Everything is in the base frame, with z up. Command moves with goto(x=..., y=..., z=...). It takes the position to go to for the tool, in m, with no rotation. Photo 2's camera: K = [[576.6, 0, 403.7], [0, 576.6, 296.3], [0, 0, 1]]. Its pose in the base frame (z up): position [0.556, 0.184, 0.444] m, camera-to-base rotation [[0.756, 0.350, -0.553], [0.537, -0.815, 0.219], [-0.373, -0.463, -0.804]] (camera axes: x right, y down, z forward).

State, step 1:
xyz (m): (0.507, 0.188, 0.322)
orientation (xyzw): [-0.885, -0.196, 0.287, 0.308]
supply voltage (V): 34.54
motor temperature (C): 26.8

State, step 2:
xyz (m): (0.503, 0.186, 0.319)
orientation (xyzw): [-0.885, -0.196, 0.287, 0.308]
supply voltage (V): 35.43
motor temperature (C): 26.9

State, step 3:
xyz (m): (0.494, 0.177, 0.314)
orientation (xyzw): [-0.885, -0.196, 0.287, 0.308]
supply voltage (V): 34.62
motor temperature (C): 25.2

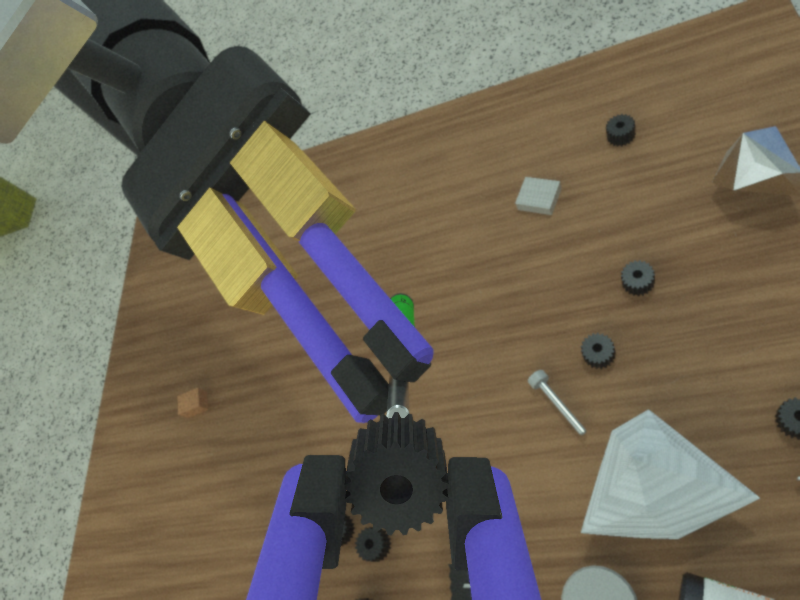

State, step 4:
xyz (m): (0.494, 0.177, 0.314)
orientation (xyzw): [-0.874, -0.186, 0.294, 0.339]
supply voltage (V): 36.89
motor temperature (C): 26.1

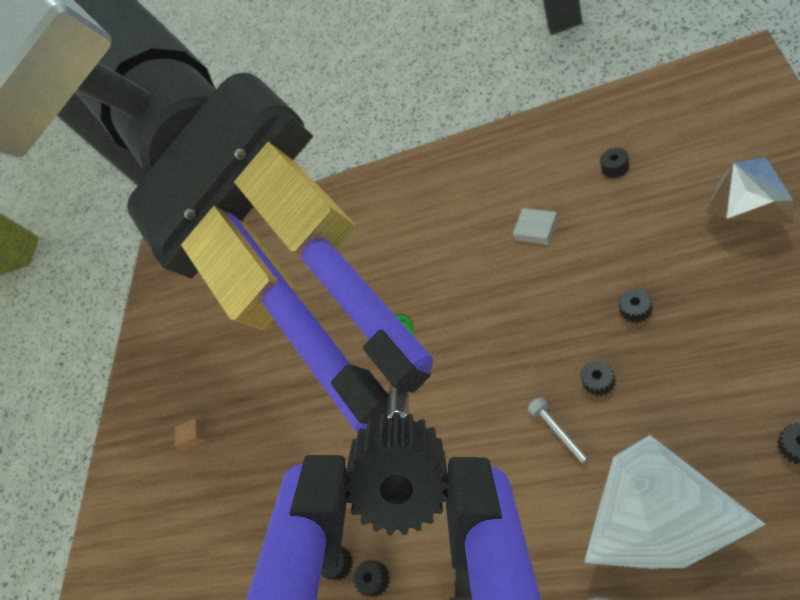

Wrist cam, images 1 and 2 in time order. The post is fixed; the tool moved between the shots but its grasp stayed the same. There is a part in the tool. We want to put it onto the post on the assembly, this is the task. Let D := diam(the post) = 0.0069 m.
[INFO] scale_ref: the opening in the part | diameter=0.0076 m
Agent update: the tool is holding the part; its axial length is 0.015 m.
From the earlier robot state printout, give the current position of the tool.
(0.494, 0.177, 0.314)

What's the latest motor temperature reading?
26.1 C

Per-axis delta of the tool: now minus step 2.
(-0.009, -0.009, -0.005)
